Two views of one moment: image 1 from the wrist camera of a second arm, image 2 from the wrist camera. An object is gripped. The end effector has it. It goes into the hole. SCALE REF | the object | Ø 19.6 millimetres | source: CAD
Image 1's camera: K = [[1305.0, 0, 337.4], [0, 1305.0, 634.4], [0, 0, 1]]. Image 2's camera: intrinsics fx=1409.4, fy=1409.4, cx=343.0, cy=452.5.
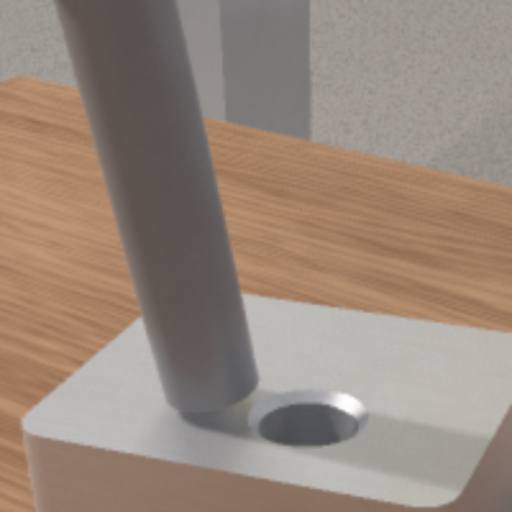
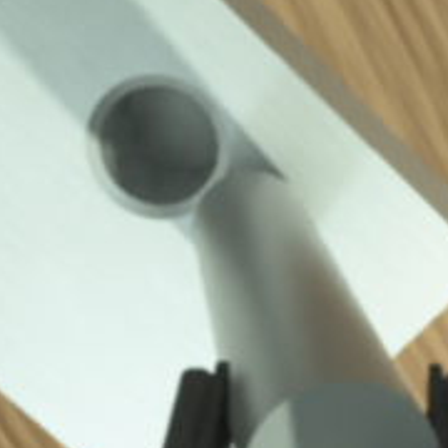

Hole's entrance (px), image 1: (308, 417)
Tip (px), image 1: (211, 385)
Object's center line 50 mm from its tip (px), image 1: (150, 138)
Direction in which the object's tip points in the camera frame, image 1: [0.15, 0.73, 0.66]
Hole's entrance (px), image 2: (157, 148)
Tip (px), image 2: (250, 229)
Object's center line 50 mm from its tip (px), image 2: (282, 313)
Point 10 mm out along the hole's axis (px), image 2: (148, 160)
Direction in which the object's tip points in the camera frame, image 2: [-0.14, -0.37, 0.92]
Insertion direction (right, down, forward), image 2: [0.02, -0.39, 0.92]
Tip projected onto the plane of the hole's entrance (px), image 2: (253, 223)
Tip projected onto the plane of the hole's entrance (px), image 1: (212, 405)
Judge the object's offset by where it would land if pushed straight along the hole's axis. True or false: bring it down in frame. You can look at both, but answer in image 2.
False
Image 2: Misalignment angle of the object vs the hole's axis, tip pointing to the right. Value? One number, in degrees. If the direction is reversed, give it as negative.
-10
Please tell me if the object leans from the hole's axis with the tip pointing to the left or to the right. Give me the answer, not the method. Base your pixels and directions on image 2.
Left
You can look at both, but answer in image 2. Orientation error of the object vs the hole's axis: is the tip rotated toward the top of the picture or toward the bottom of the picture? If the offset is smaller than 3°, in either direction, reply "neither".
neither
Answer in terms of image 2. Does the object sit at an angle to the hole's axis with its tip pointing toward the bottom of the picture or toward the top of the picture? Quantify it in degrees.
Down, 1°
